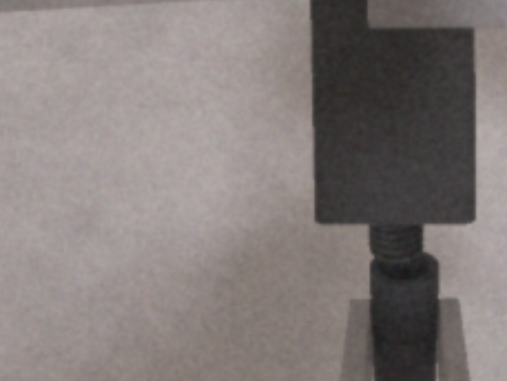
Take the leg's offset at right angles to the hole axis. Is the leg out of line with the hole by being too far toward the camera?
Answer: Yes
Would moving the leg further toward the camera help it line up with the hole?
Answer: No
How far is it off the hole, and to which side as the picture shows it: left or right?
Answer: 1.5 mm to the left
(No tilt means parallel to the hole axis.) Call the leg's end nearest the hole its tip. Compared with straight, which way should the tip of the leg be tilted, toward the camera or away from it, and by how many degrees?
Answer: Toward the camera, 3°
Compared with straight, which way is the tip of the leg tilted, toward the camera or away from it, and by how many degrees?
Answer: Away from the camera, 3°
